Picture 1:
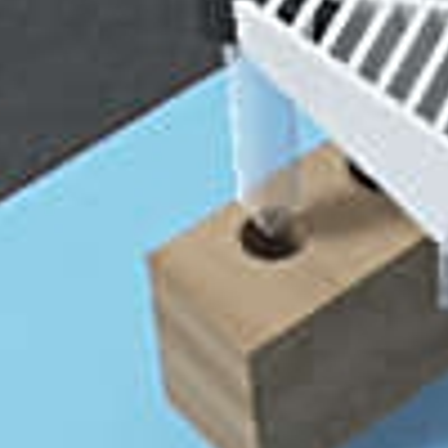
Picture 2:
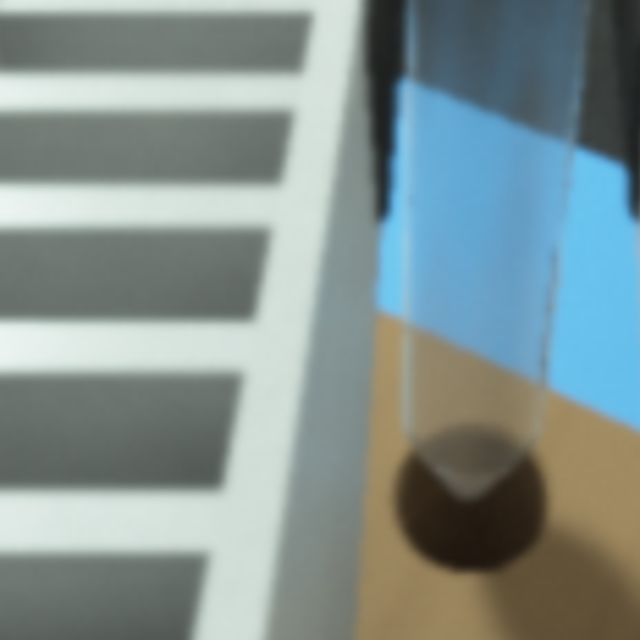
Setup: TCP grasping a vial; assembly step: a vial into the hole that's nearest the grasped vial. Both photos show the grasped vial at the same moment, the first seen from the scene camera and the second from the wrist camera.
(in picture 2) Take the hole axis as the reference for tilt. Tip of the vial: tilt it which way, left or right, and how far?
3° to the right
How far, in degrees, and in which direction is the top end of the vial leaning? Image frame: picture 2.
3° to the right
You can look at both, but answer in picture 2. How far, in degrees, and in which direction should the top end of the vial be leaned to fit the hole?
3° to the left
